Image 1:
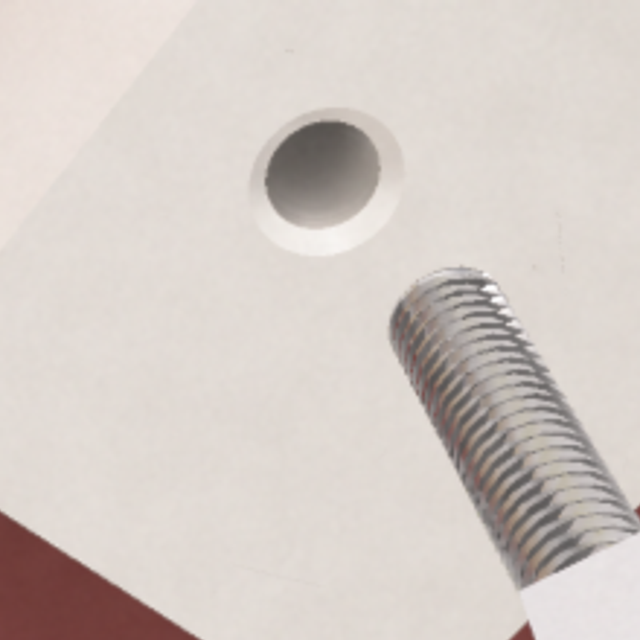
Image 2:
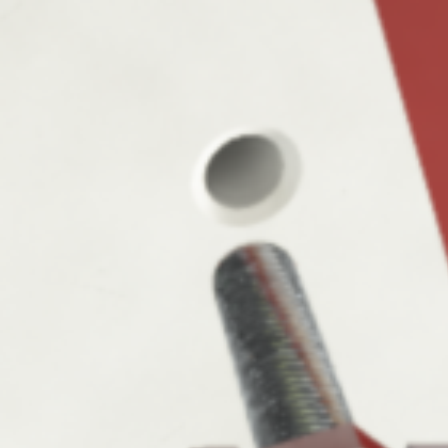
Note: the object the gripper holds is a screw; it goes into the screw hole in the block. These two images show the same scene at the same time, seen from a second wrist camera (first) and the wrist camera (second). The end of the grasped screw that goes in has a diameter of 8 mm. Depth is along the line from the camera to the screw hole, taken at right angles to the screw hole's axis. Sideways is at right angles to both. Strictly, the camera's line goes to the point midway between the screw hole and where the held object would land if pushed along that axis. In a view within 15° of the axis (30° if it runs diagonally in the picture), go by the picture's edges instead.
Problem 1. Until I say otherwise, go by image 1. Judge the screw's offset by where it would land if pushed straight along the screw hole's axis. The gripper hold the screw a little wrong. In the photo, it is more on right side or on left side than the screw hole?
Right side

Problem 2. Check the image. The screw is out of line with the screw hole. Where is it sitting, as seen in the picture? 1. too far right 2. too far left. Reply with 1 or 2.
1

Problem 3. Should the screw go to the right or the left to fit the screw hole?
It should go to the left.

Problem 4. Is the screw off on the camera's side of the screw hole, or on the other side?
the other side

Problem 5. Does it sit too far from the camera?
Yes.

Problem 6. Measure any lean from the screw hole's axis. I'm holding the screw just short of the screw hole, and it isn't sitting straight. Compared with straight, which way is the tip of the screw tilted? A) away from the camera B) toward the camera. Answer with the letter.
B

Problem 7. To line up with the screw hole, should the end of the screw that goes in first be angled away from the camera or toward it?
away
